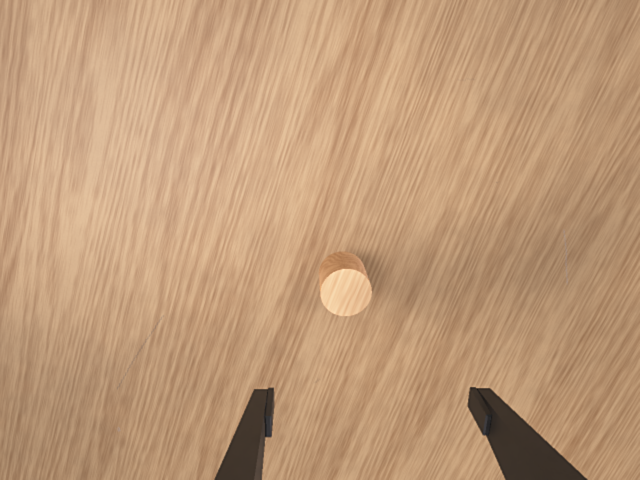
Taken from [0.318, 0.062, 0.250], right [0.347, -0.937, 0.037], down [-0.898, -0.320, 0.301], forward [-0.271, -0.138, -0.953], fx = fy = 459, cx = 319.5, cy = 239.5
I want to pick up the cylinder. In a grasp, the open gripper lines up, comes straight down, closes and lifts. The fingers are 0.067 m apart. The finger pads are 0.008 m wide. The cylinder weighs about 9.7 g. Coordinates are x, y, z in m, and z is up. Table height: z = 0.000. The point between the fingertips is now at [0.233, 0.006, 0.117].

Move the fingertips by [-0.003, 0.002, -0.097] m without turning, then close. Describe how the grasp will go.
It's held firmly, and lifts cleanly.
